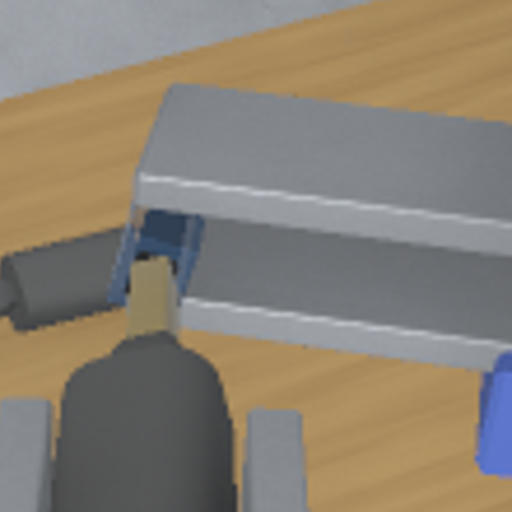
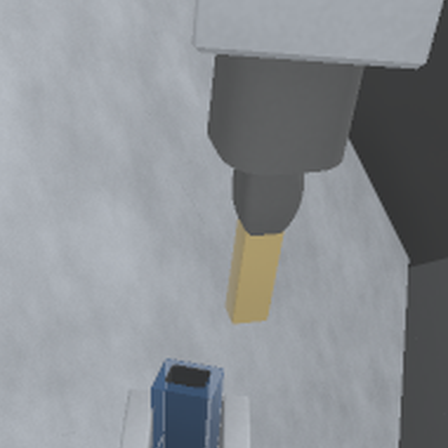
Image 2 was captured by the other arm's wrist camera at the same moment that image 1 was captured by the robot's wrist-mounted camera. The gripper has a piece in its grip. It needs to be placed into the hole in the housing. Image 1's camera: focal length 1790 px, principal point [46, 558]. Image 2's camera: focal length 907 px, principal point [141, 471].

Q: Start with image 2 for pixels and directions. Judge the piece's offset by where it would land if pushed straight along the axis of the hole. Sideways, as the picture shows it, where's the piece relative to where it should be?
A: Too far right

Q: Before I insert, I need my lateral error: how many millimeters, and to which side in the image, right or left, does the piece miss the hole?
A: 7.8 mm, right

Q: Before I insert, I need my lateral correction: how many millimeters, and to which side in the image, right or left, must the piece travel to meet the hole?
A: 7.8 mm, left

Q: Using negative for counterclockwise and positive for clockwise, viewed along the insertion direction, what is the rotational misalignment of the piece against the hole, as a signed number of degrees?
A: -30°

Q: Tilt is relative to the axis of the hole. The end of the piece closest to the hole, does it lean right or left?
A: It leans left.

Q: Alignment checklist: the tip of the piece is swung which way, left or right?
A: left

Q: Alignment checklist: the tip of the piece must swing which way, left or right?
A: right

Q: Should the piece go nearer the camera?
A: No

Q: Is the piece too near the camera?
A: Yes

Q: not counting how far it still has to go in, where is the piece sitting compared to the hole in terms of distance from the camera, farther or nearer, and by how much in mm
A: nearer, 1.3 mm

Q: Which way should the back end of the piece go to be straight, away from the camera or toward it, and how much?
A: Away from the camera, 5 degrees.

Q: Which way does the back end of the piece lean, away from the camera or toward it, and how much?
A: Toward the camera, 5 degrees.

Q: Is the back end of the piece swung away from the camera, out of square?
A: No
